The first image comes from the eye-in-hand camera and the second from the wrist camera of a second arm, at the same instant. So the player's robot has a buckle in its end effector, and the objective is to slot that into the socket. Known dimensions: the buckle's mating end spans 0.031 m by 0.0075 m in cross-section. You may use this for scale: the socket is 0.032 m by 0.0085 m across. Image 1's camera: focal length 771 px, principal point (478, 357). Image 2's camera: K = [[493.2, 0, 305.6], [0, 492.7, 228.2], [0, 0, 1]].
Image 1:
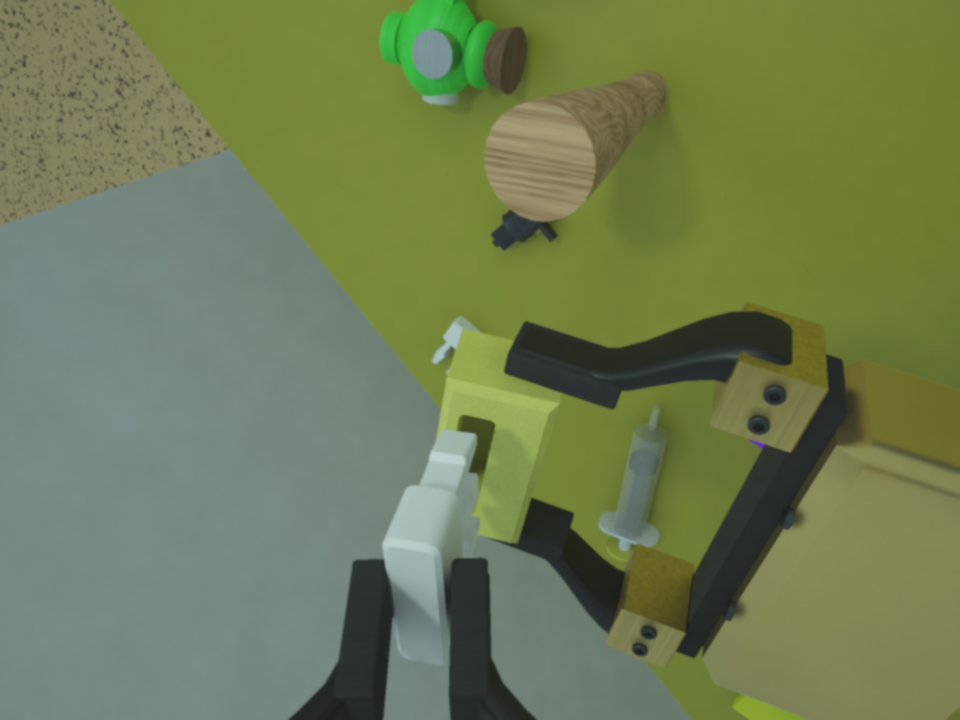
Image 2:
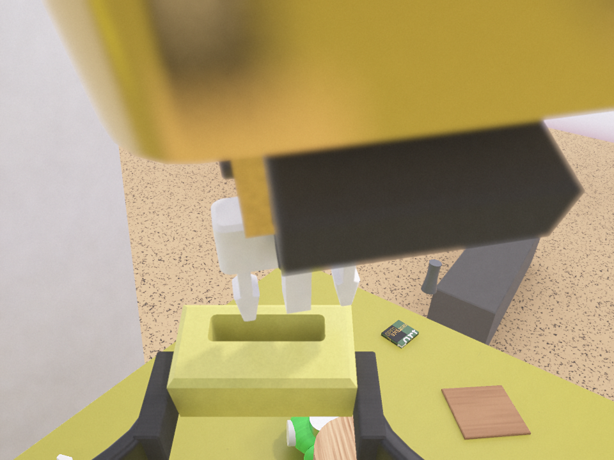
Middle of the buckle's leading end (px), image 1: (461, 480)
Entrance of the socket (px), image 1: (467, 467)
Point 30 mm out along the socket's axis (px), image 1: (442, 570)
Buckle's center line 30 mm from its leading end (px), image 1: (422, 593)
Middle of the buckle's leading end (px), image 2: (296, 301)
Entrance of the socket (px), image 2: (267, 327)
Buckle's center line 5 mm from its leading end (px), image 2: (296, 289)
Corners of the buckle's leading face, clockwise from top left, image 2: (240, 298), (345, 282), (352, 304), (243, 321)
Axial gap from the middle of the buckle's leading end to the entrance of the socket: 12 mm
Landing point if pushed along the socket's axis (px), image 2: (297, 326)
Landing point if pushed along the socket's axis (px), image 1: (471, 441)
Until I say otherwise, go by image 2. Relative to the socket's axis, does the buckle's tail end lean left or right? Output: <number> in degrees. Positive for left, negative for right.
-1
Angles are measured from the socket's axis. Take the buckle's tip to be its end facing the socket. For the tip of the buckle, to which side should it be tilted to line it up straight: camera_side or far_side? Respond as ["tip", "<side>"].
["tip", "far_side"]
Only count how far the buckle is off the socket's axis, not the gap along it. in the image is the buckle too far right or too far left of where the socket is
too far right
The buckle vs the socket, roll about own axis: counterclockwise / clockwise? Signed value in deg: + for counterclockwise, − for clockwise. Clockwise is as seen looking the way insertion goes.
11
